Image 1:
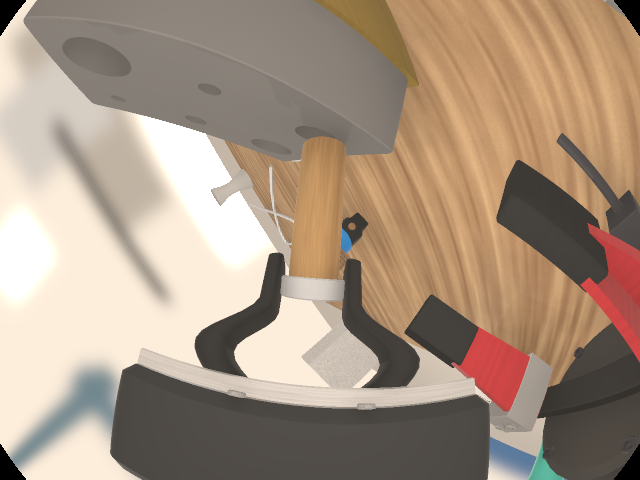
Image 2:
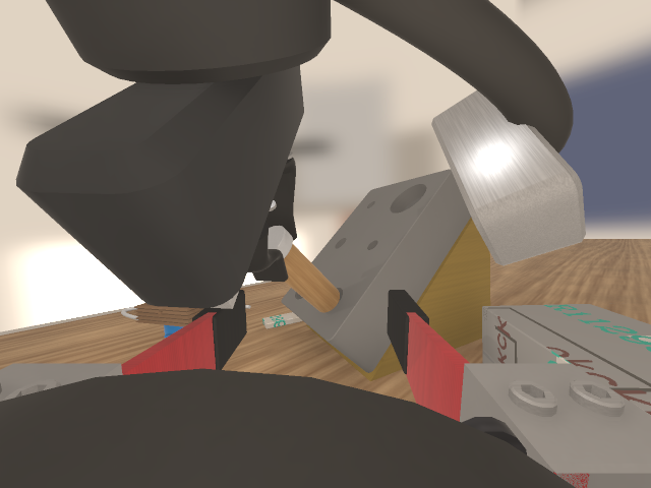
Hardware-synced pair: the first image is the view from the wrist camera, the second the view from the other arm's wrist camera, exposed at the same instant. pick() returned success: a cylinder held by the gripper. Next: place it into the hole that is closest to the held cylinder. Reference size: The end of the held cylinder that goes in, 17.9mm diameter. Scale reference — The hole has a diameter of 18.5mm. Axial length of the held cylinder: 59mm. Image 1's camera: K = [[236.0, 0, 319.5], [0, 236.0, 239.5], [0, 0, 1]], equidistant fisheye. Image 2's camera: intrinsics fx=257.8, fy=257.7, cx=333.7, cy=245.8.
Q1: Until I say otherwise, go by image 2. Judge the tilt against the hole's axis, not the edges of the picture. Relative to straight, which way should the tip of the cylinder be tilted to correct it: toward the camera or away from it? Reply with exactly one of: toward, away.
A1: toward
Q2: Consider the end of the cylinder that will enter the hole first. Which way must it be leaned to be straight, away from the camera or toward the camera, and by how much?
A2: Toward the camera, 17°
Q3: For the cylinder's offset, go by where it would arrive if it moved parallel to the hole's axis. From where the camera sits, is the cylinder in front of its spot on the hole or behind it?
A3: in front
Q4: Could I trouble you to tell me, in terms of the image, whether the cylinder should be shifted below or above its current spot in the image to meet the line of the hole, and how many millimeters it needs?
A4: Above, 2.2 mm
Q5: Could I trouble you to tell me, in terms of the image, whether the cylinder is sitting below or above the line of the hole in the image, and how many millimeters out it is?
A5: Below, 2.2 mm
